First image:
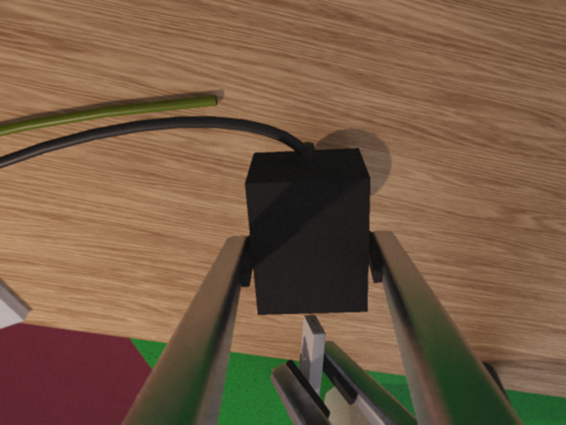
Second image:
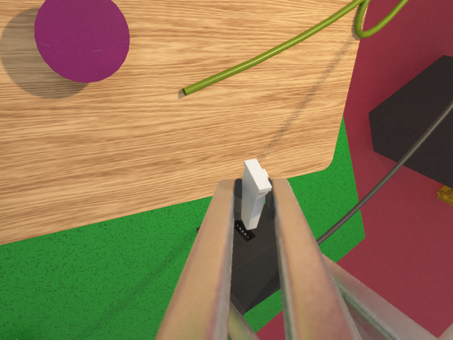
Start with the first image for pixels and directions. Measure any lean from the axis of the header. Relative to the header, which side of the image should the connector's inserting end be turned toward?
Left
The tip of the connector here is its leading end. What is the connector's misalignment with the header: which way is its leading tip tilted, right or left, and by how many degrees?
Right, 7 degrees
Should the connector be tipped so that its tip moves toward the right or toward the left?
Its tip should move toward the left.
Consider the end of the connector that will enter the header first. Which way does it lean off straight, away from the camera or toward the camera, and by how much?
Away from the camera, 9°
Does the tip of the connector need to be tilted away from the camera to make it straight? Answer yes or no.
no
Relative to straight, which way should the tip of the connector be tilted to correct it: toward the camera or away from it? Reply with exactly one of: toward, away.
toward
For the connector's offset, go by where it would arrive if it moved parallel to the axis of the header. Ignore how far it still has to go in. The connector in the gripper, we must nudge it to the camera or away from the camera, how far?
Away from the camera, 3.6 mm.
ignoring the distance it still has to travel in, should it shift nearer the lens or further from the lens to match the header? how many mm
further from the lens, 3.6 mm
